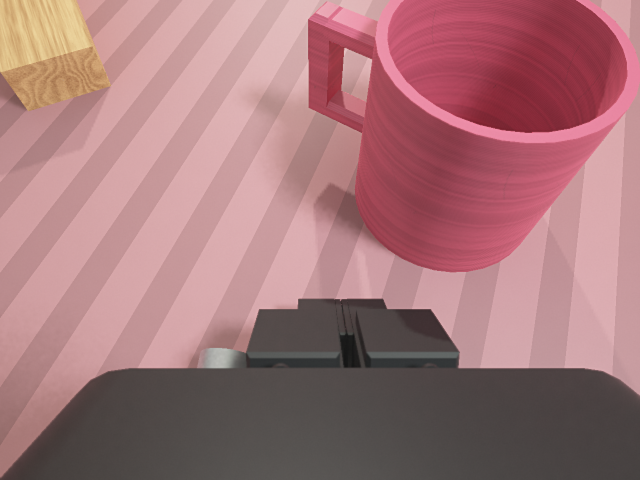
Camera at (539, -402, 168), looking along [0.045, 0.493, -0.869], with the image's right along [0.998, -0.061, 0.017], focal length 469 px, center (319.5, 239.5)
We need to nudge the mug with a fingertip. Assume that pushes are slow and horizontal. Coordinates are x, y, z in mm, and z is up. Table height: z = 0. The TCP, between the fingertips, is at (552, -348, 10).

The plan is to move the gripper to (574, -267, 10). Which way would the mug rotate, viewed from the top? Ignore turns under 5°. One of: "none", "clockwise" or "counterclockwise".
clockwise

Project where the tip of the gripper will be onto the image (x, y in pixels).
(374, 146)

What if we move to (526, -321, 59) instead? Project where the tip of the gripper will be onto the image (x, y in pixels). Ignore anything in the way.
(250, 183)

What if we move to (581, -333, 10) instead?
(414, 284)
